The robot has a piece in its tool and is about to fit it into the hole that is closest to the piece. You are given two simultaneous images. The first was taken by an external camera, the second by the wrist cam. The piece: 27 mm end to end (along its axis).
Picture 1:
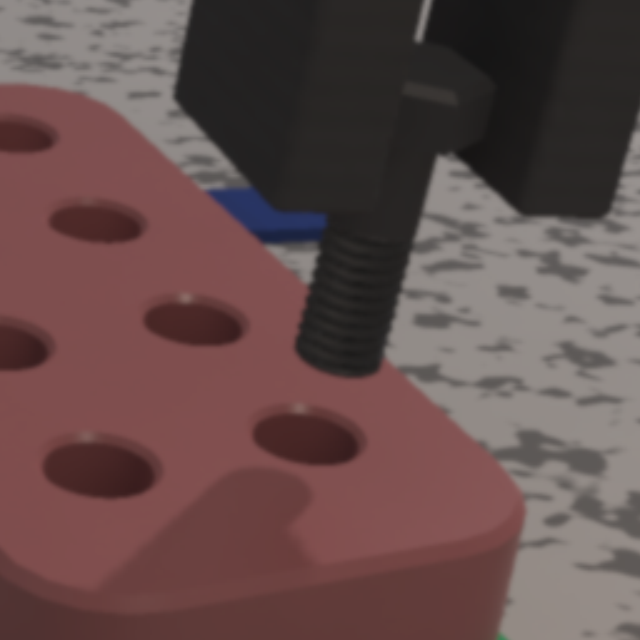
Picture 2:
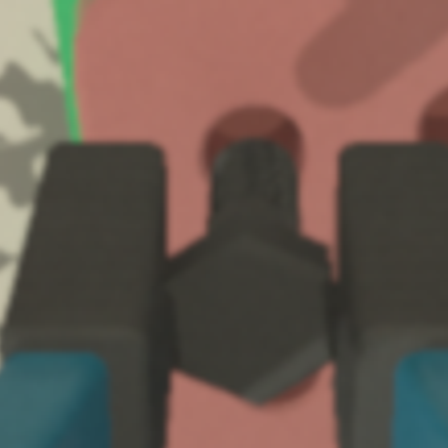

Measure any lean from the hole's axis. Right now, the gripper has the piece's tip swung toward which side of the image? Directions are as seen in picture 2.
Right
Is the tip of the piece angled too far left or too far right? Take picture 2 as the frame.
Too far right
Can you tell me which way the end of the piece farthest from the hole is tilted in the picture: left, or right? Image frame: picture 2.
Left
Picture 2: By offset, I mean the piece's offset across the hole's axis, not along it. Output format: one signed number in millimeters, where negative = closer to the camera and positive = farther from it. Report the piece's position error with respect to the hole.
-1.8
